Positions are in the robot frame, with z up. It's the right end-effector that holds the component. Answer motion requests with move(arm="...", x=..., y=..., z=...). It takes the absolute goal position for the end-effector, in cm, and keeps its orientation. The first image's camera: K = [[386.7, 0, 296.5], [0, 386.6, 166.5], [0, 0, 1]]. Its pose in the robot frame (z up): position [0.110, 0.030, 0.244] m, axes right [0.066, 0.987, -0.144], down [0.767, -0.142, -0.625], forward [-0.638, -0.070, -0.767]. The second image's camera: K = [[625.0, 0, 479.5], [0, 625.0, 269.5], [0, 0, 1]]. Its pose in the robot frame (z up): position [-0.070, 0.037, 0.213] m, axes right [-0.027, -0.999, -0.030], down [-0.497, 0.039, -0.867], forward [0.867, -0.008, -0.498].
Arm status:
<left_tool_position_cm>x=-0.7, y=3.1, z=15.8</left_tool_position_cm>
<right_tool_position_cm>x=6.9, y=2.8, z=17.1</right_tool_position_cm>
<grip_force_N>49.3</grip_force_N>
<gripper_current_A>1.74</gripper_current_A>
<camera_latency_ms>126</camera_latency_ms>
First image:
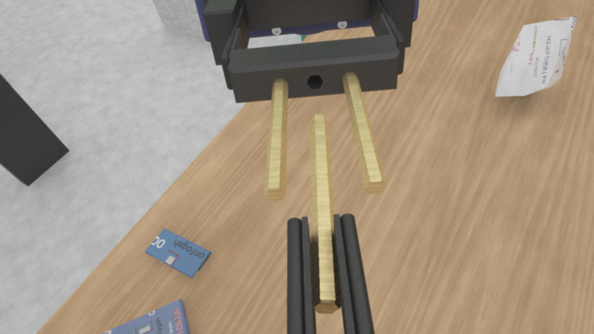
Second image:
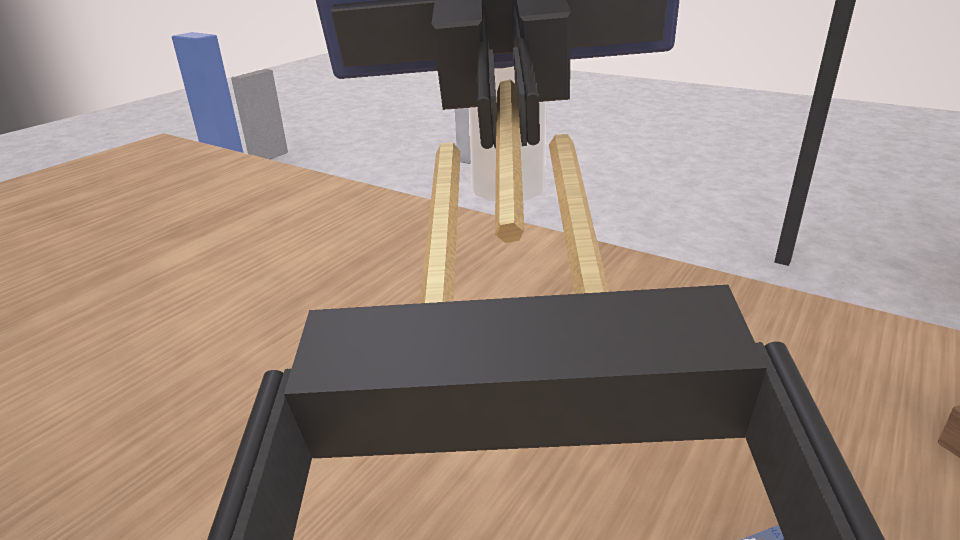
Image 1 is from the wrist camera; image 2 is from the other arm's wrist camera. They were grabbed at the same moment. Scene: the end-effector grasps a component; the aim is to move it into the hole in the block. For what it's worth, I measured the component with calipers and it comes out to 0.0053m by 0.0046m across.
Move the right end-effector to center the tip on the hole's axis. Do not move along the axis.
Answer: move(arm="right", x=6.9, y=2.8, z=17.1)

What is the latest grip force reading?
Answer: 49.3 N
